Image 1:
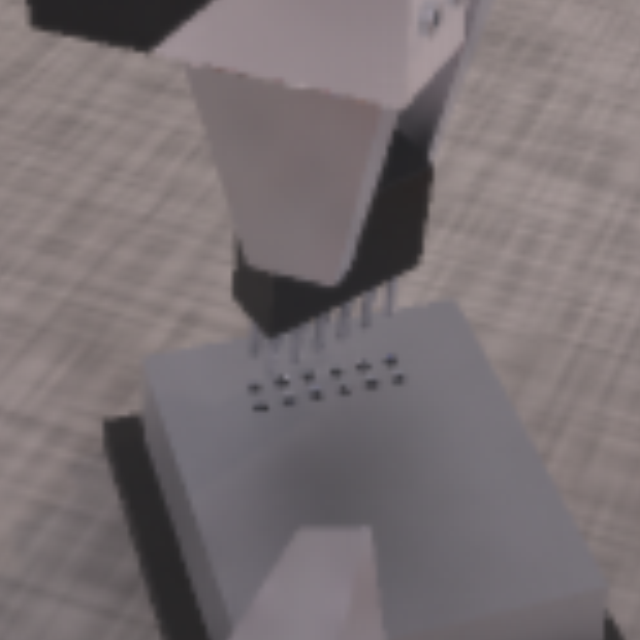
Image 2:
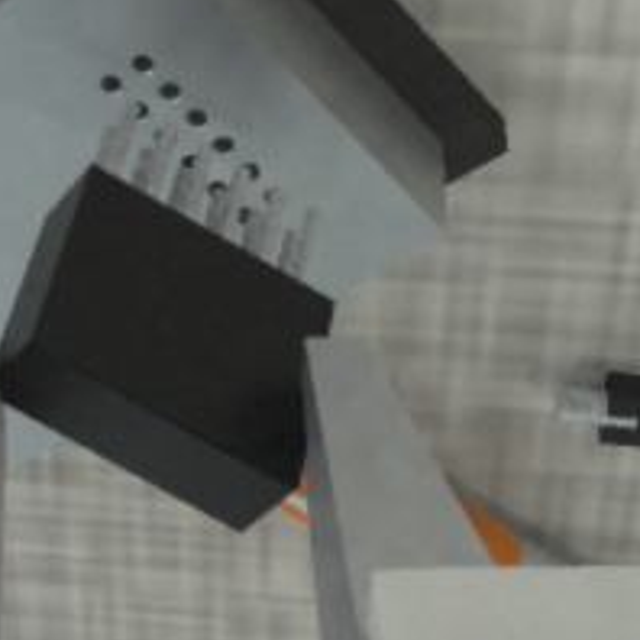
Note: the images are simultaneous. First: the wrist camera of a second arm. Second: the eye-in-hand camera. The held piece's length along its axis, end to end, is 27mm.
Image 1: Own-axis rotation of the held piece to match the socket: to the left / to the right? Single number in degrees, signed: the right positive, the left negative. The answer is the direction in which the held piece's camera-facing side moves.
-19
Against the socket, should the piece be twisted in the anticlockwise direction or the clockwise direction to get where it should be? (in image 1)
clockwise
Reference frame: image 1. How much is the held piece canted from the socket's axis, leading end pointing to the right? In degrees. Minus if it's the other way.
-3
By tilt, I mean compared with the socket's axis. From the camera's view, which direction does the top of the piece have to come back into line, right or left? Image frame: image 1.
Left
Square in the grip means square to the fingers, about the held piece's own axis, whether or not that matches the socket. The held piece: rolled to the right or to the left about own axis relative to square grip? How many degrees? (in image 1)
30° left
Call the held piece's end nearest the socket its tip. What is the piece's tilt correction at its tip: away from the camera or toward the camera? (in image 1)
The tip needs 10° toward the camera.
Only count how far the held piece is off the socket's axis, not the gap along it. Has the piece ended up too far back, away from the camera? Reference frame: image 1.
Yes
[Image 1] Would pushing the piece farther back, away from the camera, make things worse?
Yes
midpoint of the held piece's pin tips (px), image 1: (321,333)
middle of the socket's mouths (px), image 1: (326,382)
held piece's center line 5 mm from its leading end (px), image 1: (324,305)
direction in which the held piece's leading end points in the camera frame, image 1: [-0.15, 0.75, 0.64]
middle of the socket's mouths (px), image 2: (193,142)
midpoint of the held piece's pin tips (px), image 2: (213,172)
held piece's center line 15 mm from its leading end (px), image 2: (173,313)
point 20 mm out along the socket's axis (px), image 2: (174,307)
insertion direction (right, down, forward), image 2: [0.13, -0.52, 0.84]
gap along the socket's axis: 6 mm
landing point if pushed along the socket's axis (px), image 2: (217,128)
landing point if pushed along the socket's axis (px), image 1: (321,369)
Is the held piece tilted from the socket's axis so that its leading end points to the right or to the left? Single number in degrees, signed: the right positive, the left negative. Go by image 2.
+7
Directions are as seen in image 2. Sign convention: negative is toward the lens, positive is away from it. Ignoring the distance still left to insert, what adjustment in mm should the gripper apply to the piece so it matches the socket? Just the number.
2
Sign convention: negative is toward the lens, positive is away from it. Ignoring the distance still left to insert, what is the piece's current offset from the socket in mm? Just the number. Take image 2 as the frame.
-2
